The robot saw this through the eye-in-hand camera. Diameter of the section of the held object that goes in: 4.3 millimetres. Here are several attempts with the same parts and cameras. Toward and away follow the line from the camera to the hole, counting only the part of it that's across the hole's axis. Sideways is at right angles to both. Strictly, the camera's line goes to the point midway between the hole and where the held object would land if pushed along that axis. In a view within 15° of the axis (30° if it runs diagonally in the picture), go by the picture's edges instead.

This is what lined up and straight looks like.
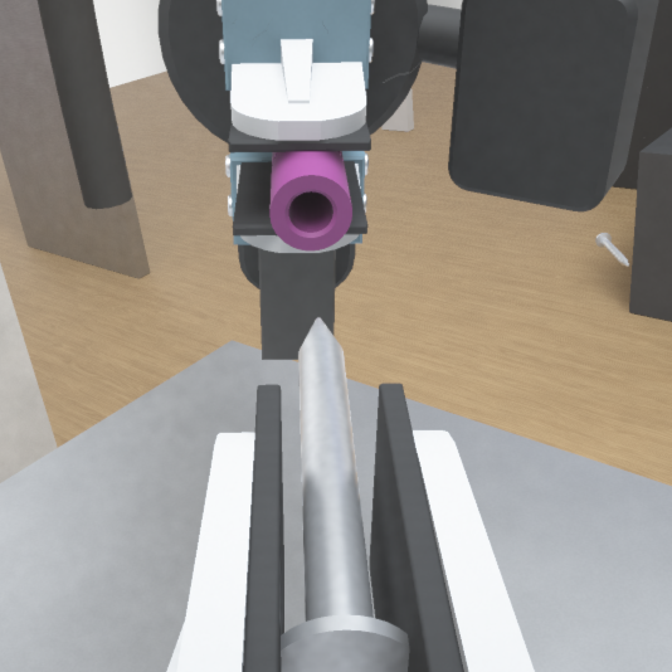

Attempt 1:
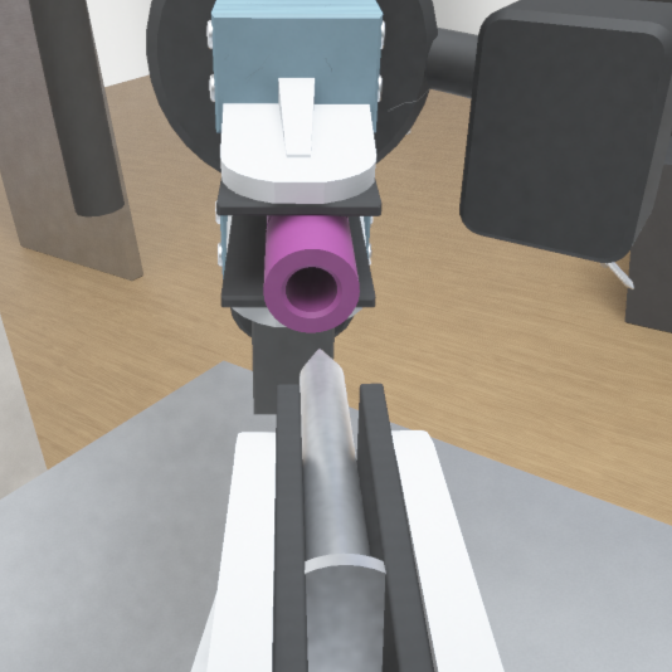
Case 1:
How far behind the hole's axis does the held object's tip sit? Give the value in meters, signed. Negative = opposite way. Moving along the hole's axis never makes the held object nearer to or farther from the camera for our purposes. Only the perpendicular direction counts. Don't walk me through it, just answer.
0.0024

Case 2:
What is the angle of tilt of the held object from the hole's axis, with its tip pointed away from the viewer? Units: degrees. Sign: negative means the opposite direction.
10
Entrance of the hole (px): [311, 292]
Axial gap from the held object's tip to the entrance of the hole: 0.0087 m

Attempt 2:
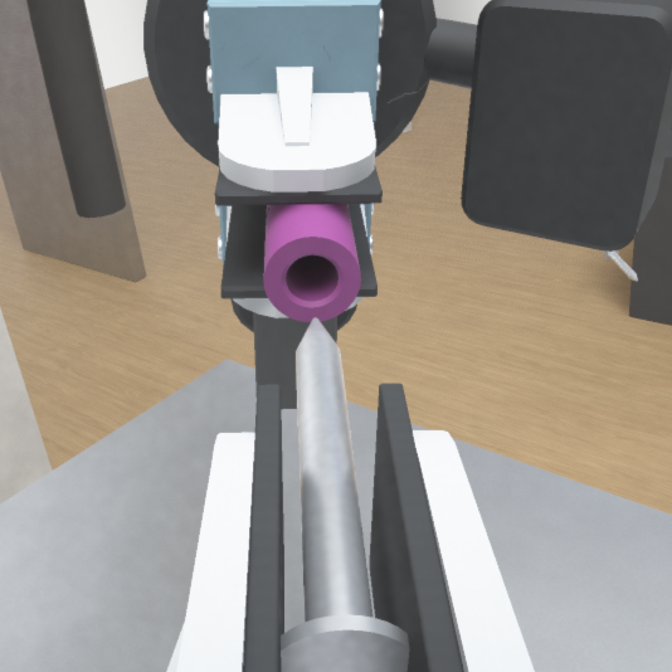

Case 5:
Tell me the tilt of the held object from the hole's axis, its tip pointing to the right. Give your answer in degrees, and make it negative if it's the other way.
0

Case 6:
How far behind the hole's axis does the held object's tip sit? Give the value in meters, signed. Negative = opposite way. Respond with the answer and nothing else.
0.0001

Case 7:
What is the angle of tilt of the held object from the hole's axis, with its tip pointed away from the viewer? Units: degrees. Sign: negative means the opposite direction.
0
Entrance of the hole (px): [312, 280]
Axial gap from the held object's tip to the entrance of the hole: 0.0084 m

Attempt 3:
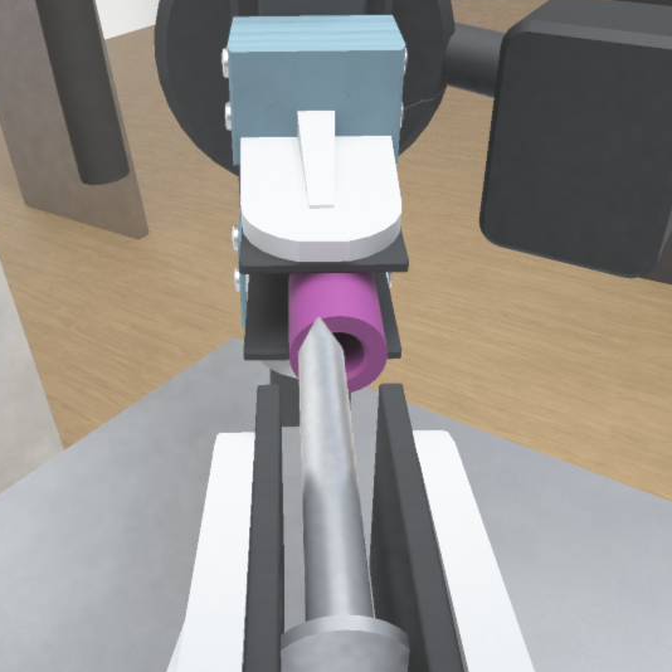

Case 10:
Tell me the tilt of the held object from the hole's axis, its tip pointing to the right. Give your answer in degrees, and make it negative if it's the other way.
0

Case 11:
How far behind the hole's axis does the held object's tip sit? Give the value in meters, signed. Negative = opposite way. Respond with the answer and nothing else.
-0.0071

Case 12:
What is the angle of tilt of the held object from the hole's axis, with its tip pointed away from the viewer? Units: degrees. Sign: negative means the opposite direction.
3
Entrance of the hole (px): [338, 356]
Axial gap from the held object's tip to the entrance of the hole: 0.0030 m

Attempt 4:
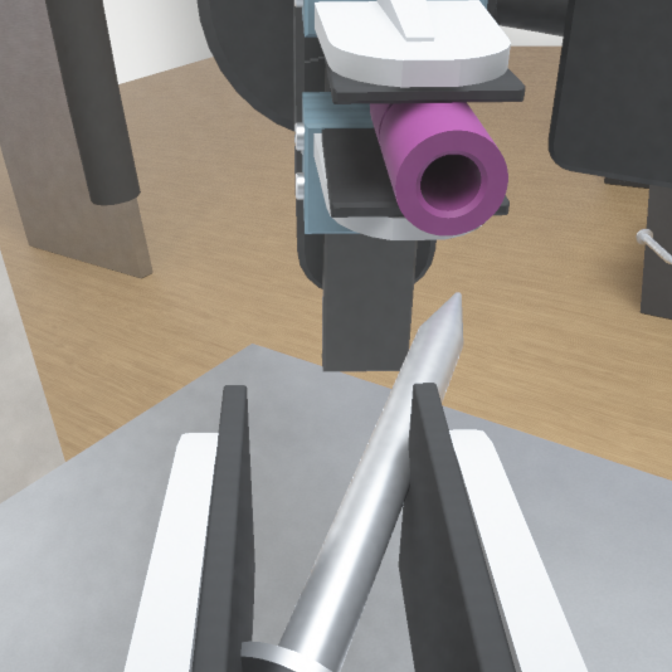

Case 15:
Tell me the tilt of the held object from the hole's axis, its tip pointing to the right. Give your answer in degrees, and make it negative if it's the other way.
27

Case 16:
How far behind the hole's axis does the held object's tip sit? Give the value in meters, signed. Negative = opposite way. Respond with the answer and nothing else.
0.0086

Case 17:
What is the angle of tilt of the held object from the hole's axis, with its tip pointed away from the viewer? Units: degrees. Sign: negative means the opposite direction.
-1
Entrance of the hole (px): [451, 185]
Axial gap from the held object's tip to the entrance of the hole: 0.0049 m

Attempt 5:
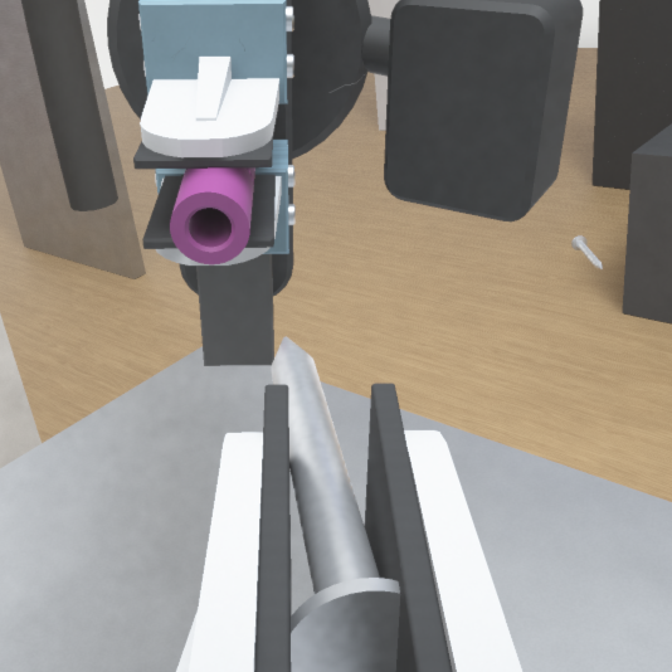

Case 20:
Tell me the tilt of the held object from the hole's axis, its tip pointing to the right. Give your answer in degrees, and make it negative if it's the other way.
-6

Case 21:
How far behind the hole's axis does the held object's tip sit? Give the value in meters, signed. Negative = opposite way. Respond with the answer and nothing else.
-0.0021

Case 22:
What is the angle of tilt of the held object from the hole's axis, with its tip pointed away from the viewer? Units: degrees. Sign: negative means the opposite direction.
7
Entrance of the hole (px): [209, 229]
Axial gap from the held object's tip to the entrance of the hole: 0.0292 m

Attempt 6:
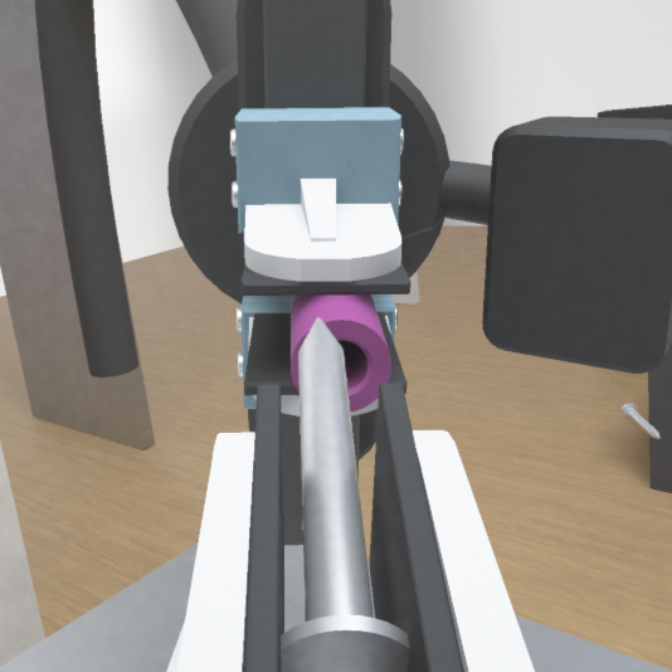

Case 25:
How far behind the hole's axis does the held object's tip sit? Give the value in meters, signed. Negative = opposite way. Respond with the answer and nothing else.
-0.0063

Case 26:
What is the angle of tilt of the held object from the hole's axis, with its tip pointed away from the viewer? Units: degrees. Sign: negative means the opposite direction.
-12
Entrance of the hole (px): [341, 367]
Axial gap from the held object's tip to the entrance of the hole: 0.0022 m

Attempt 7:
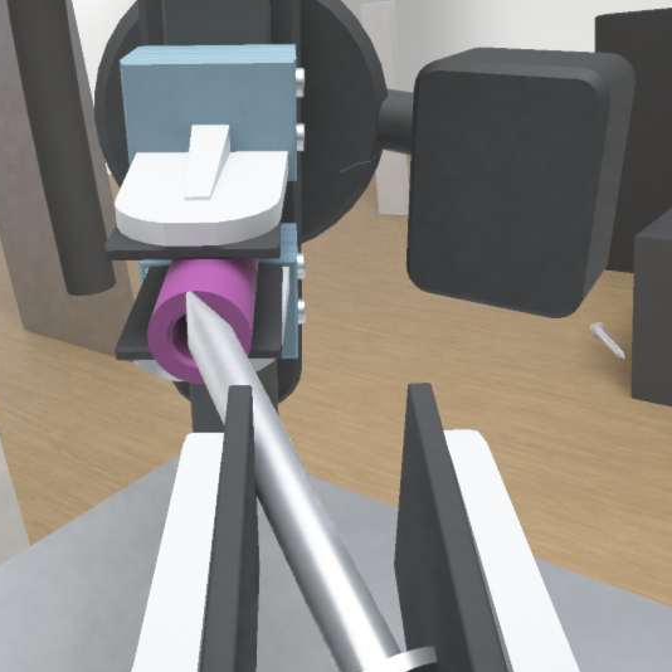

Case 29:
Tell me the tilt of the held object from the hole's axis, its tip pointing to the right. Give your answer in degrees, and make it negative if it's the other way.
-27

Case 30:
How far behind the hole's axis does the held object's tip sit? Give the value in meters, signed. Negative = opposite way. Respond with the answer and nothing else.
-0.0063

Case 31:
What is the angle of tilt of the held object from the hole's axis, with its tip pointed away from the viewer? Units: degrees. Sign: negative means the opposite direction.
-13
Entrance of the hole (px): [199, 338]
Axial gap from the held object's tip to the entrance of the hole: 0.0037 m
